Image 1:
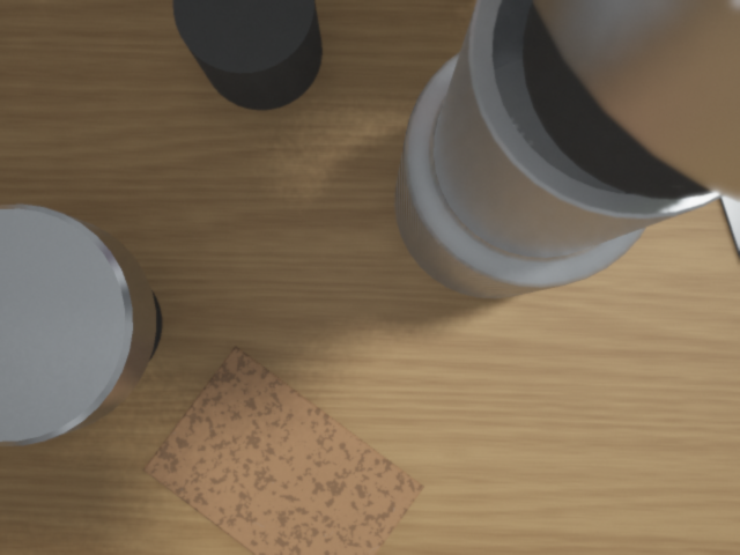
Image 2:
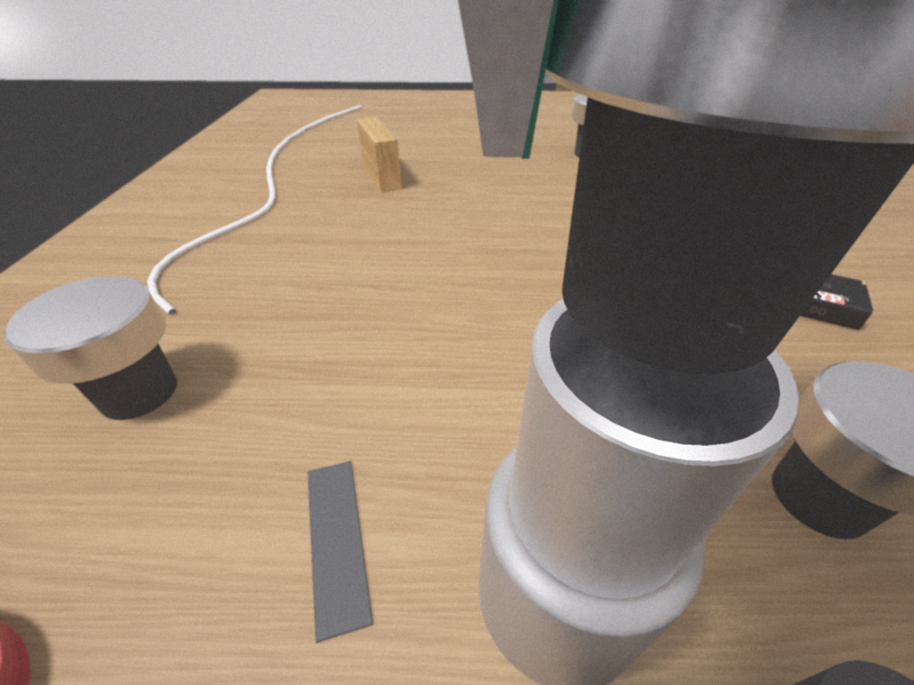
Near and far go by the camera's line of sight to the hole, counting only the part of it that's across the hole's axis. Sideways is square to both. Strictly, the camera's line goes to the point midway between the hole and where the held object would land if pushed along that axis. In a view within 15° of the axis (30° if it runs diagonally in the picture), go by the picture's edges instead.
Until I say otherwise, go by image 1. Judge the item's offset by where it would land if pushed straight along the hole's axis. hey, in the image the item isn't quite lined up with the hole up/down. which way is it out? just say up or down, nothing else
down
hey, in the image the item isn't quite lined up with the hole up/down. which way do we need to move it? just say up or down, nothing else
up
